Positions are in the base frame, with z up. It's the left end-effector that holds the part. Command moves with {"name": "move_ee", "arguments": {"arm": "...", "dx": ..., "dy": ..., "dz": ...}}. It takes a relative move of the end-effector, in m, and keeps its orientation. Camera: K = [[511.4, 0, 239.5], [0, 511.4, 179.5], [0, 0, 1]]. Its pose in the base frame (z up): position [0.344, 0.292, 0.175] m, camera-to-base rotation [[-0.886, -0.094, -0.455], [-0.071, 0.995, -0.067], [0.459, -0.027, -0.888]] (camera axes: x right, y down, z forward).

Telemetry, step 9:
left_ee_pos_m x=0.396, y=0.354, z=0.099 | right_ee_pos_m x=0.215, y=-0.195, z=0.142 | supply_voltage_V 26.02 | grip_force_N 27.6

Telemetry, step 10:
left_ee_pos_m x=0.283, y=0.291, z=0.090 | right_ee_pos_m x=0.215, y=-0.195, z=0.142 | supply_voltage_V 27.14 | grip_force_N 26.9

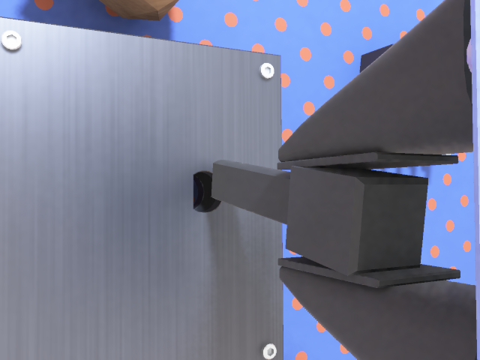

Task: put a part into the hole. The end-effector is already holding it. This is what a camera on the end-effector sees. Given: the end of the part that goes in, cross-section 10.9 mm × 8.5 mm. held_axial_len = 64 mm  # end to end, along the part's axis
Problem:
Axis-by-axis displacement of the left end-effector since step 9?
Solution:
x=-0.113, y=-0.063, z=-0.009
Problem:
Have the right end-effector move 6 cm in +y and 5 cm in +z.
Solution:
{"name": "move_ee", "arguments": {"arm": "right", "dx": 0.000, "dy": 0.060, "dz": 0.050}}
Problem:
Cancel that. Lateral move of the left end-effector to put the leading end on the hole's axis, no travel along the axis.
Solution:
{"name": "move_ee", "arguments": {"arm": "left", "dx": 0.002, "dy": 0.003, "dz": 0.000}}
